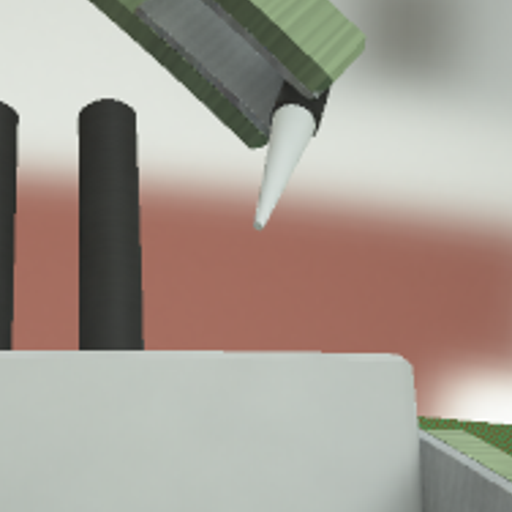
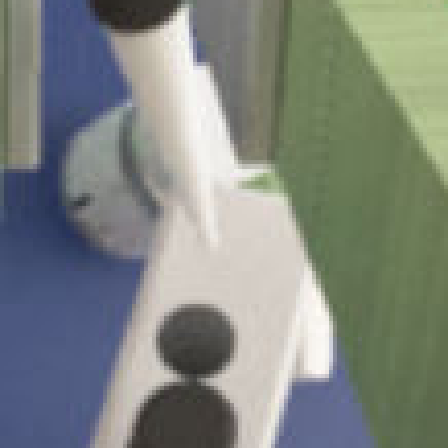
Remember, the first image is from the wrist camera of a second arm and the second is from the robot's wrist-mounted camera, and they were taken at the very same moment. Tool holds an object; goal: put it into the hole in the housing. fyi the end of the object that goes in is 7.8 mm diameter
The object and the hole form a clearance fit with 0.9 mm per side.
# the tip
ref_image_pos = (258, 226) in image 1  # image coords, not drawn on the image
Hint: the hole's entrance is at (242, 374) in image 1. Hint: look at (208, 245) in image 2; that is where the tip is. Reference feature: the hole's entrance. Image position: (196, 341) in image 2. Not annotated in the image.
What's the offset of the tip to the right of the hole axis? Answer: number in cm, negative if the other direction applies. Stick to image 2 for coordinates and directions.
-0.06
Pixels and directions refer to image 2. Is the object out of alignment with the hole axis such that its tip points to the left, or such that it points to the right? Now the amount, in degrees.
Right, 14 degrees
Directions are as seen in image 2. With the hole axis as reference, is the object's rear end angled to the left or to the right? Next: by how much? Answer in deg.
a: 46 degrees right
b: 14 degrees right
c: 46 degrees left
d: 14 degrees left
d
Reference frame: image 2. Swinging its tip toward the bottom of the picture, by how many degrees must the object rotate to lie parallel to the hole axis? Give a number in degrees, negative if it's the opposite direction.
-28
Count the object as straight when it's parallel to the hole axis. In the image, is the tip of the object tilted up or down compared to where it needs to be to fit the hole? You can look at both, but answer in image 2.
down
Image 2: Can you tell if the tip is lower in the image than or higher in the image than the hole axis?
Higher
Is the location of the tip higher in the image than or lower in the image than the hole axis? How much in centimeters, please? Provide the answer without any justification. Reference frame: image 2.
Higher, 0.49 cm
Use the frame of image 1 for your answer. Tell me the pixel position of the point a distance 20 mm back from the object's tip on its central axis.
(282, 156)
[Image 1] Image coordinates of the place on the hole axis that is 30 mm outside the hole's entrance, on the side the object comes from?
(229, 183)
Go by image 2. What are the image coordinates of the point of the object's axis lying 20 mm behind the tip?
(169, 102)
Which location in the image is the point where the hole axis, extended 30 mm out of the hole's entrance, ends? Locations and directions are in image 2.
(224, 273)
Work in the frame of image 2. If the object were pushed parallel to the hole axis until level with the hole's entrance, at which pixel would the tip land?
(189, 302)
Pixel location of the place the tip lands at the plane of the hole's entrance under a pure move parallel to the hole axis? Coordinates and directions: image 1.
(269, 379)
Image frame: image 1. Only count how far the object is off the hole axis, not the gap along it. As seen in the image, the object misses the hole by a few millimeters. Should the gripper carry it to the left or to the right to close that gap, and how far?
To the left, 3.9 mm
